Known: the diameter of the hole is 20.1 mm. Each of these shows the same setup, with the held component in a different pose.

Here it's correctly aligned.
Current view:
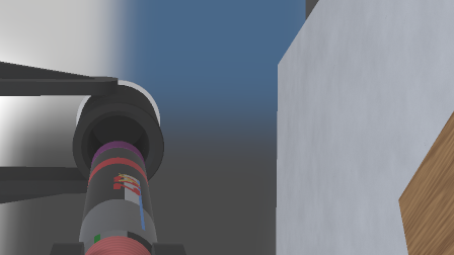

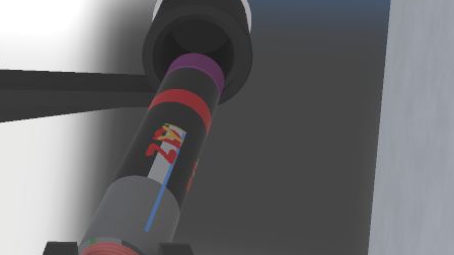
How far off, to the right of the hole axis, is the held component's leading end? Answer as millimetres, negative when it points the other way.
1
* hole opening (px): [196, 57]
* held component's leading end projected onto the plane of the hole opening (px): [196, 73]

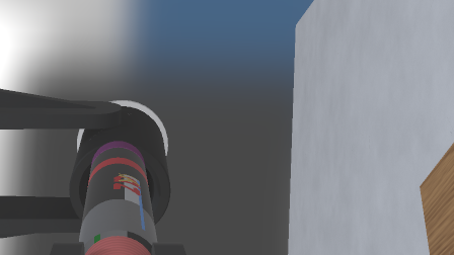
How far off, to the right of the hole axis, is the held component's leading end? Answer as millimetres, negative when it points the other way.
-1
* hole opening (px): [119, 191]
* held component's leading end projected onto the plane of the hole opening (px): [118, 163]

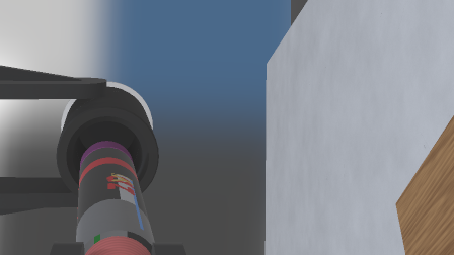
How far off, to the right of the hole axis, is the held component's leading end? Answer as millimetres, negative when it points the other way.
0
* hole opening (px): [107, 157]
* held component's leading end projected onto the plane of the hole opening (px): [106, 164]

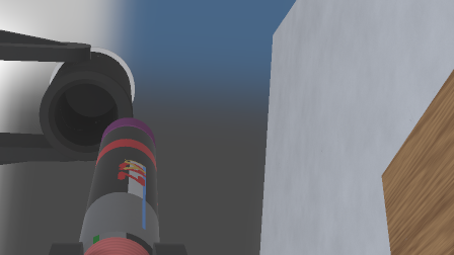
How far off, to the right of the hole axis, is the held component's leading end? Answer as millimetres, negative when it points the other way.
13
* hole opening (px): [85, 116]
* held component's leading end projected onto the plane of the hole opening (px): [127, 124]

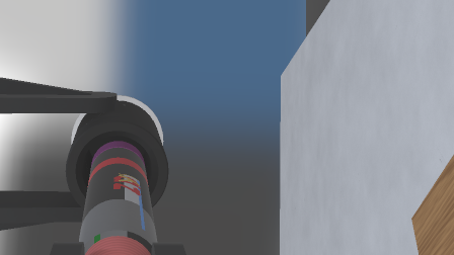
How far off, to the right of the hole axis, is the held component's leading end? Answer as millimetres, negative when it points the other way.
0
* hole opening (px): [117, 171]
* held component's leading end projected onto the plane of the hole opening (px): [118, 165]

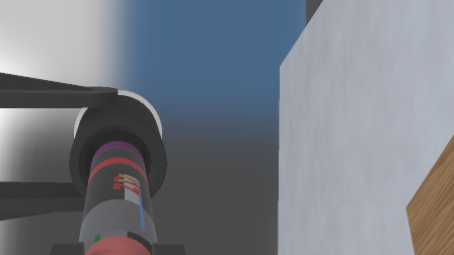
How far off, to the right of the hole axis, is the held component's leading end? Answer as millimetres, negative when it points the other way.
0
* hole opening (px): [117, 164]
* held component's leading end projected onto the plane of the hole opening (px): [117, 157]

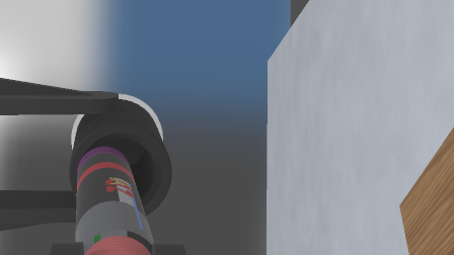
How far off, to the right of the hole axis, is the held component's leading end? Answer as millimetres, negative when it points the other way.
-5
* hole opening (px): [120, 173]
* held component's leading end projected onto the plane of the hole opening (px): [103, 170]
